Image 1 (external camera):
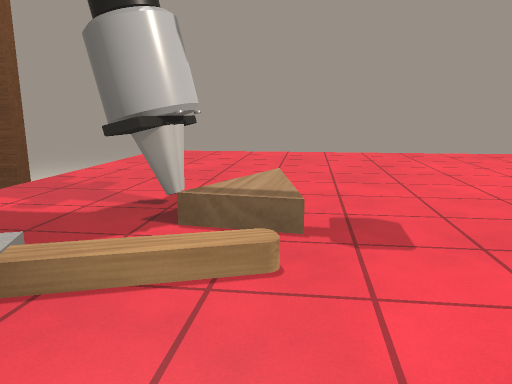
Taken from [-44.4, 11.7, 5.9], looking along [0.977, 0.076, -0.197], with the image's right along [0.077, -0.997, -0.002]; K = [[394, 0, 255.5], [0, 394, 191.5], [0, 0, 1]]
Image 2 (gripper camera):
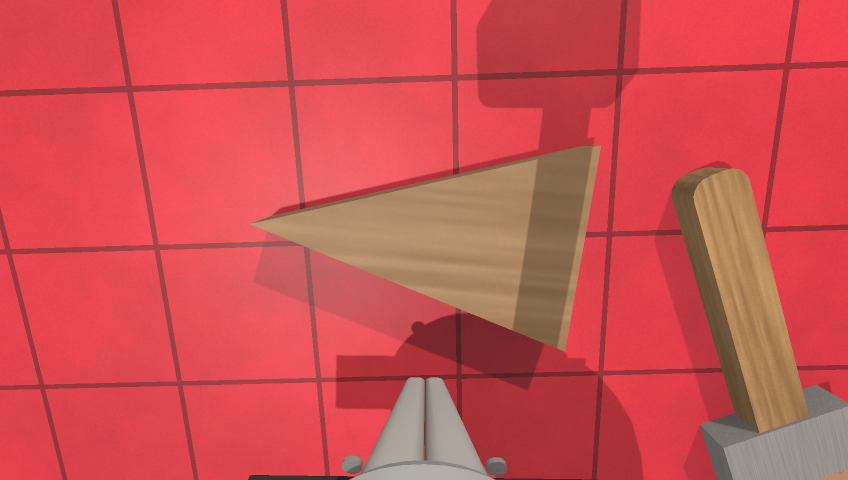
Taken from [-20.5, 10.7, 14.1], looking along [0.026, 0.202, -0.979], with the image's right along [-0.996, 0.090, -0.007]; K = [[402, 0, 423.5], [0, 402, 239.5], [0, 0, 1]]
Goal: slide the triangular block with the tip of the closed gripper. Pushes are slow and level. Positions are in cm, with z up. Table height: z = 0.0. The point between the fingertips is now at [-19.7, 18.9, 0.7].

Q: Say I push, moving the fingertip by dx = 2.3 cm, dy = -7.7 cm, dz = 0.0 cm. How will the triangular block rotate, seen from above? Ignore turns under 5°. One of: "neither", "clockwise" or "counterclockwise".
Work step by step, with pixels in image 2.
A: The push goes from [424, 385] to [335, 180].
In image 2, it goes mostly up.
The center of mass is at [469, 238].
The push's line passes left of the center of mass.
Pushing up, left of the center of mass, turns it clockwise.
Answer: clockwise
